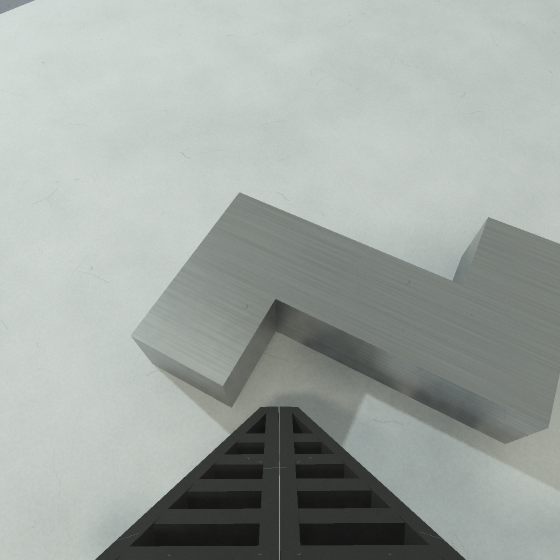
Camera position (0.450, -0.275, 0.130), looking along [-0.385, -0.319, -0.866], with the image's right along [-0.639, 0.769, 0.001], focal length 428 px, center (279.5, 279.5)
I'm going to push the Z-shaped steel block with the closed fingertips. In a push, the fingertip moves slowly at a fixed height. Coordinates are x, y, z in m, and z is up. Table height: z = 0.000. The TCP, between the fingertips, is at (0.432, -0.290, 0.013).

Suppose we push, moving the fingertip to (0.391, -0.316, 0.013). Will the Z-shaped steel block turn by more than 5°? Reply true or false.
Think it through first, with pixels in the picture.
The push goes from (279, 427) to (300, 268).
In the picture, it goes mostly up.
The center of mass is at (363, 309).
The push's line passes left of the center of mass.
Pushing up, left of the center of mass, turns it clockwise.
Answer: true

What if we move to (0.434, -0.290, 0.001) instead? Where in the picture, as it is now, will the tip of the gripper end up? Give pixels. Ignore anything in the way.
(274, 442)

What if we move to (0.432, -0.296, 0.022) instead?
(258, 402)

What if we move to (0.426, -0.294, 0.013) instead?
(281, 399)
